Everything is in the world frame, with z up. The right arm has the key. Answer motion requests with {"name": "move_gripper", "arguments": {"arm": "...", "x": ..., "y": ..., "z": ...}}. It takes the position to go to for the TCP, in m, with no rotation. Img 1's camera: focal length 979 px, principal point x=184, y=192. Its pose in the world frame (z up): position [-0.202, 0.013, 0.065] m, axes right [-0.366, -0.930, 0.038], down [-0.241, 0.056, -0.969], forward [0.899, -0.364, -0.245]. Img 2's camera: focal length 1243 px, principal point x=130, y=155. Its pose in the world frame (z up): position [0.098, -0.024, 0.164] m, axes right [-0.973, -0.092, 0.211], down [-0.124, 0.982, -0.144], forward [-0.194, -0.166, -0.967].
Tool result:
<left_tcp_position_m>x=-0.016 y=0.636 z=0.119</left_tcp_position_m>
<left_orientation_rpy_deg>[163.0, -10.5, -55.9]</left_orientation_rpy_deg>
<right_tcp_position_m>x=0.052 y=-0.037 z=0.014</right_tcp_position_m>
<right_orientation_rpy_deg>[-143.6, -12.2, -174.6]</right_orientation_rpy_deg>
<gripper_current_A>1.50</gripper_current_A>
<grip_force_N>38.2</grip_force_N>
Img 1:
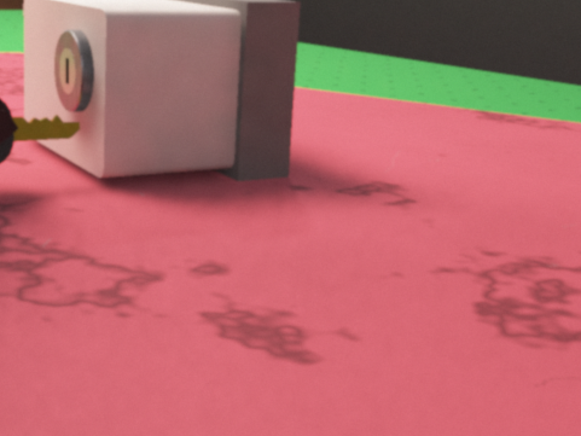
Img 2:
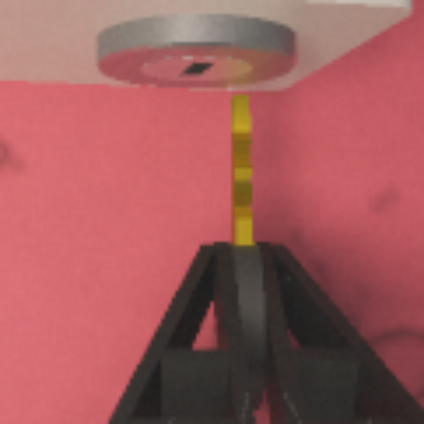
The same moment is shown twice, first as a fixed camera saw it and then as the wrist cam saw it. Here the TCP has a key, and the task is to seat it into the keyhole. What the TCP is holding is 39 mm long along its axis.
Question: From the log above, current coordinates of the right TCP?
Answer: x=0.052 y=-0.037 z=0.014
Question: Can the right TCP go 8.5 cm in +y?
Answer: {"name": "move_gripper", "arguments": {"arm": "right", "x": 0.052, "y": 0.048, "z": 0.014}}
